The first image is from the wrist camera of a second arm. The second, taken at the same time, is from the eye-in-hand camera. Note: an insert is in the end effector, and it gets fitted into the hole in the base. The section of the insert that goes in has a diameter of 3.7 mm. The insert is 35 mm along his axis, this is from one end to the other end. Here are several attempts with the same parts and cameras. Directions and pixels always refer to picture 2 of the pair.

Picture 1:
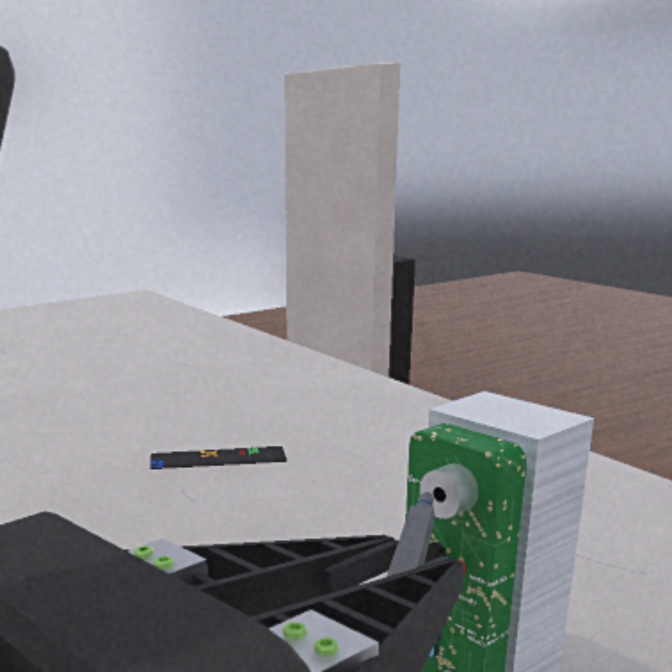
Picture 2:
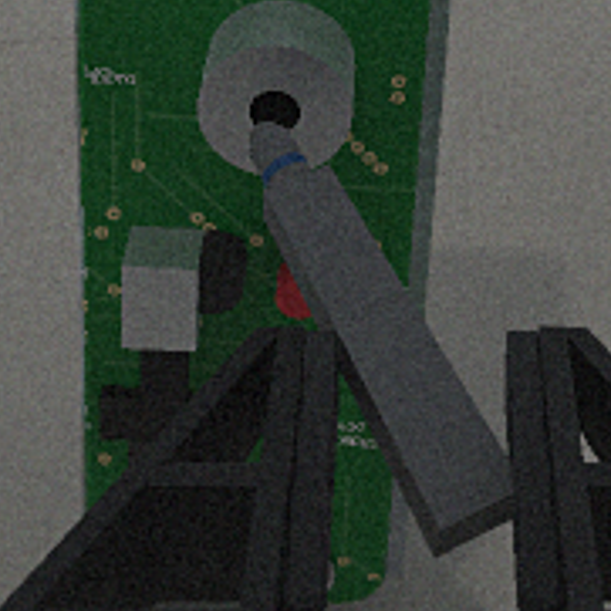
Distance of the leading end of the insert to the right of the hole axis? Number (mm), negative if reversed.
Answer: -1
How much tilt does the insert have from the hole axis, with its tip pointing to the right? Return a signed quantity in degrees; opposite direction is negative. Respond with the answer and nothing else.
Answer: -31
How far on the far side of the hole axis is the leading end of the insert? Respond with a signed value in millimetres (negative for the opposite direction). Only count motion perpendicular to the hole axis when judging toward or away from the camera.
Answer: -1
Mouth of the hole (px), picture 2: [274, 112]

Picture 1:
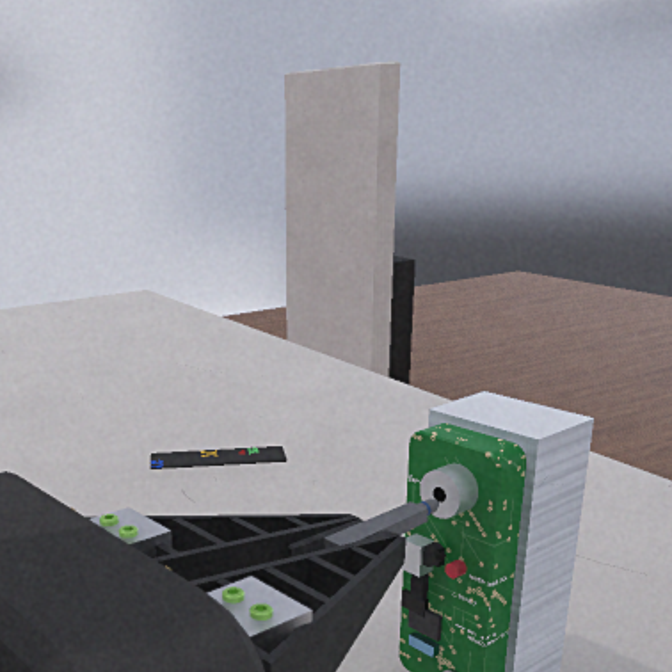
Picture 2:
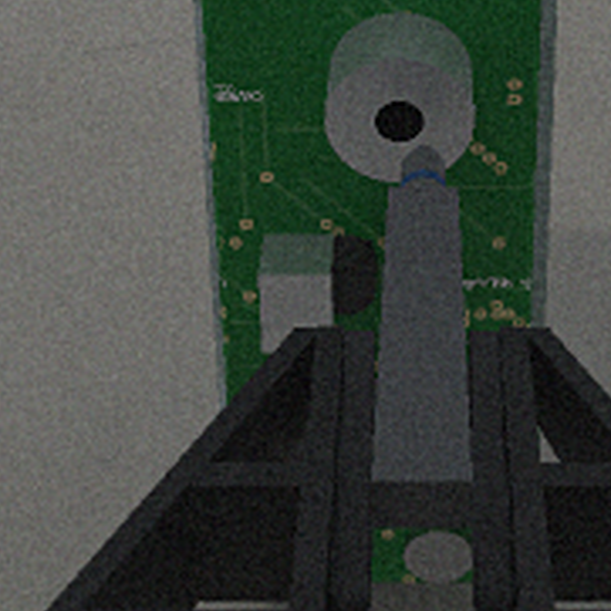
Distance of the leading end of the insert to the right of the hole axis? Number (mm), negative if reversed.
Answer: +2
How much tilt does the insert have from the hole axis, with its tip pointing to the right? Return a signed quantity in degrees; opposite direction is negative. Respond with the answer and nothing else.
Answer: 0
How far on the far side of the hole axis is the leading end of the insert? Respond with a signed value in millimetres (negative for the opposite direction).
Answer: +1
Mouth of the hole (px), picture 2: [399, 121]

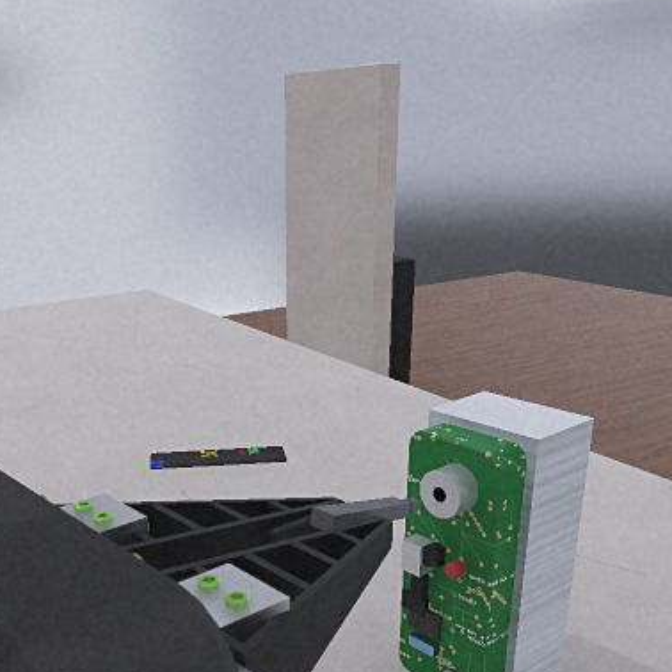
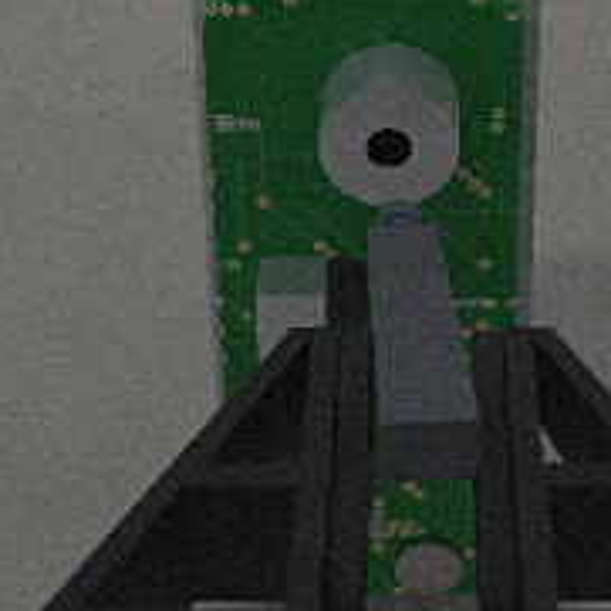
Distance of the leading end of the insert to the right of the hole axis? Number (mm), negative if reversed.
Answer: +1
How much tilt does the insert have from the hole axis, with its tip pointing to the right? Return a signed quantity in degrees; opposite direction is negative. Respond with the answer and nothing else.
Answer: -4
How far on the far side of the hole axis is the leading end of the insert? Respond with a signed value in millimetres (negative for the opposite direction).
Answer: 0
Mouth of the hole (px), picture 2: [389, 148]

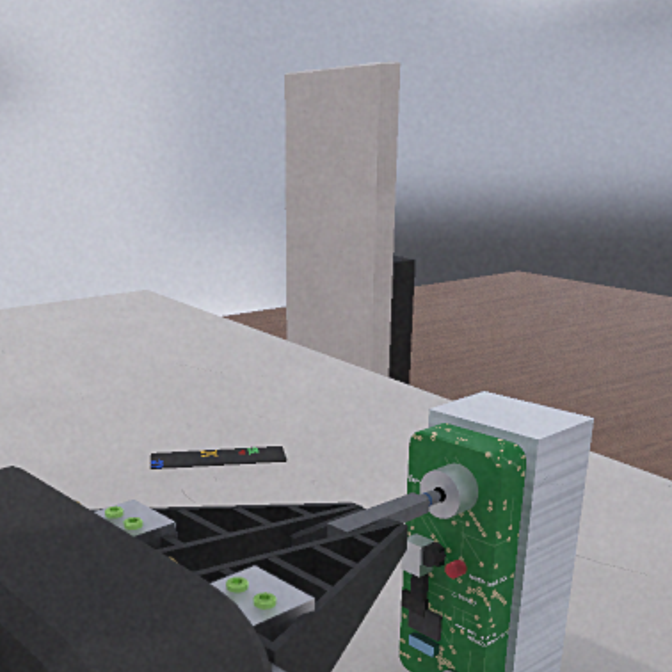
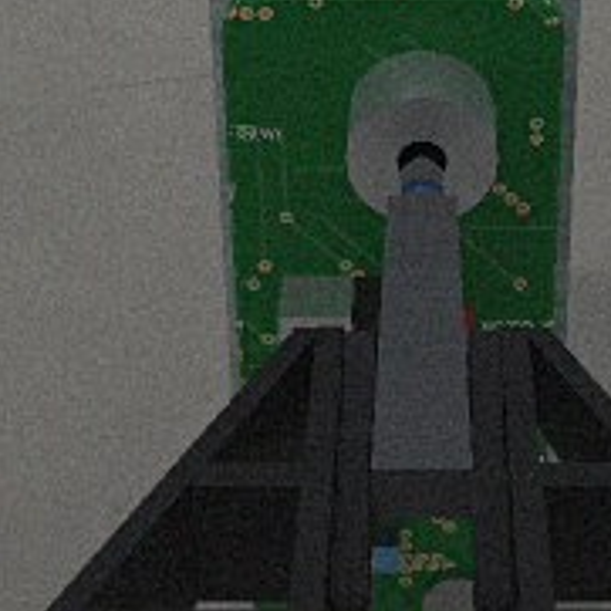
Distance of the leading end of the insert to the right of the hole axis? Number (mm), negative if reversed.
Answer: 0
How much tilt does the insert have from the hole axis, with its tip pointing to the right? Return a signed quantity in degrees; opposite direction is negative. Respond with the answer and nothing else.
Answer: 0
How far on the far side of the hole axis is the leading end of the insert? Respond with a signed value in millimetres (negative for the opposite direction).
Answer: 0
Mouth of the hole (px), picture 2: [421, 161]
